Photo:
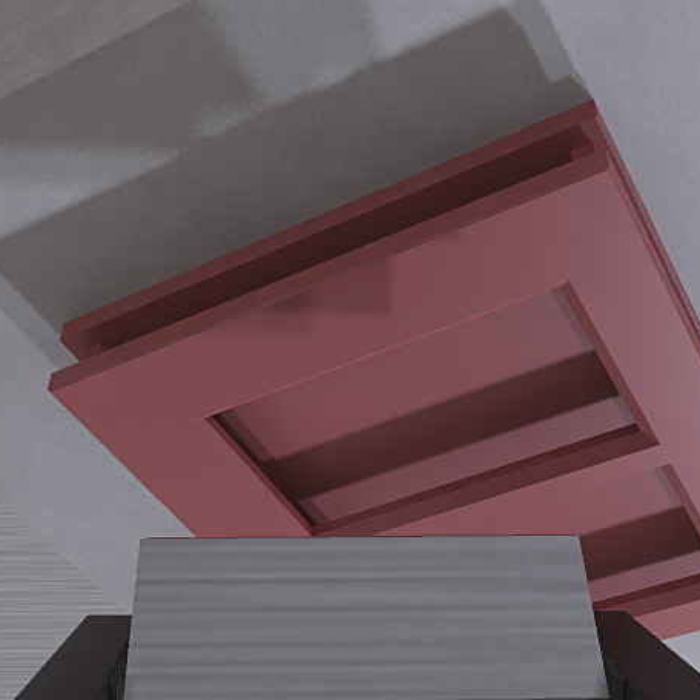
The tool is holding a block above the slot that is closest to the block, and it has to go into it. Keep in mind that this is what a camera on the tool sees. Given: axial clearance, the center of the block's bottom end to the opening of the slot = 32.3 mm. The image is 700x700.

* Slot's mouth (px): (422, 434)
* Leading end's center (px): (356, 598)
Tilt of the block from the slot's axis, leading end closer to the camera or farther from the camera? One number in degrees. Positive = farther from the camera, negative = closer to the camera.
-1
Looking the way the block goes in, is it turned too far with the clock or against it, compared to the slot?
With it
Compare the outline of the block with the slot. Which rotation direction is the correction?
Counterclockwise
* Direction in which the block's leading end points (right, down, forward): [-0.01, -0.71, 0.70]
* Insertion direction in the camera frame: [0.03, -0.69, 0.72]
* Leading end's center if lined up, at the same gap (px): (431, 621)
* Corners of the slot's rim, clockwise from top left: (202, 427), (560, 296), (643, 440), (311, 545)
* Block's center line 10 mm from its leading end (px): (359, 669)
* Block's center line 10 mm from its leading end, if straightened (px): (356, 668)
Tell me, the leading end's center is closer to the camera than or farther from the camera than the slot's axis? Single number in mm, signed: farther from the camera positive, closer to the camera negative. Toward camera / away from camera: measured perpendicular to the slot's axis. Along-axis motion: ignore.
-5.4
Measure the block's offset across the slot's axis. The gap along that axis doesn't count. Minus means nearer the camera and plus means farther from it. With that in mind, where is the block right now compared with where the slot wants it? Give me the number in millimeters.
-5.4 mm
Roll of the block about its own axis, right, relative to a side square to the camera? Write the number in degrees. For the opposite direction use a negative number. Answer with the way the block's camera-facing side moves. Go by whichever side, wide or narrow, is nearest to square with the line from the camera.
3
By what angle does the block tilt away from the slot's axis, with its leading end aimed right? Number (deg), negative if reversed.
-2
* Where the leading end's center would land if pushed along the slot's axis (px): (356, 410)
